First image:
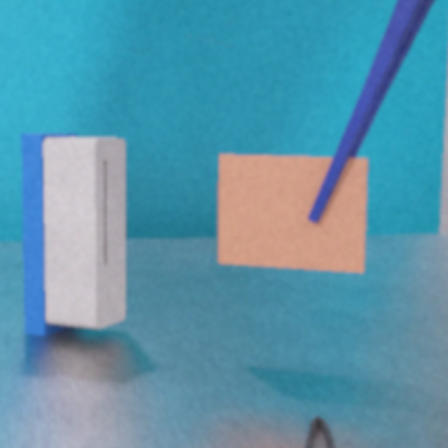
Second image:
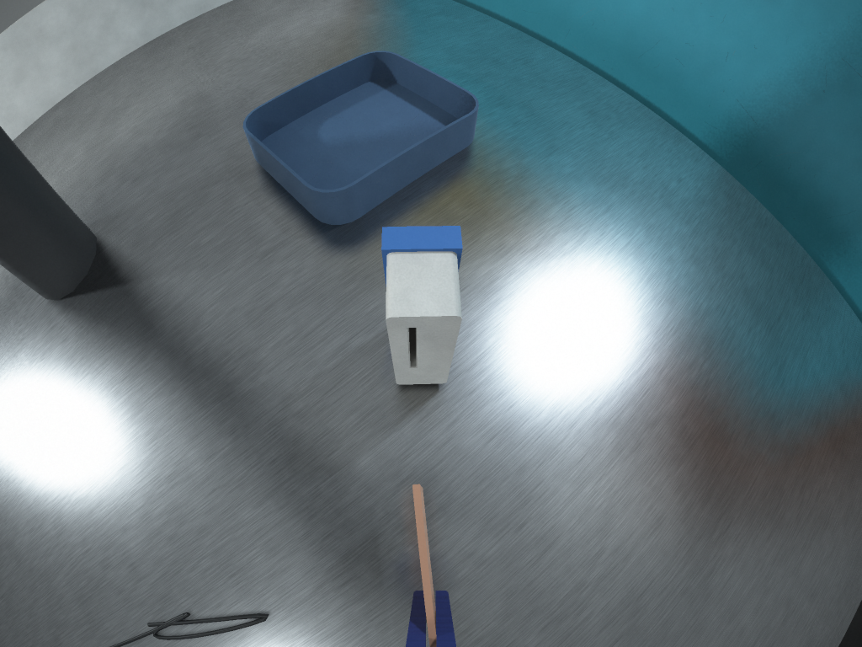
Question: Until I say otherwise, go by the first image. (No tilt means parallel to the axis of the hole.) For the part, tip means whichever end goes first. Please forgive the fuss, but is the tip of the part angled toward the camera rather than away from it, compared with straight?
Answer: Yes

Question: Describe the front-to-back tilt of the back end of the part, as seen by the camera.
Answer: Leaning away from the camera

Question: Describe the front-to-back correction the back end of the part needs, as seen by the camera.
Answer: Leaning toward the camera

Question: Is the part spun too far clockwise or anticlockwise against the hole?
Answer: anticlockwise

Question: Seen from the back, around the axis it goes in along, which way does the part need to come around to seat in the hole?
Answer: Clockwise

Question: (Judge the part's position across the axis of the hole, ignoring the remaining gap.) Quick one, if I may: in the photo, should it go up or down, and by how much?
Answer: Down, 5 mm
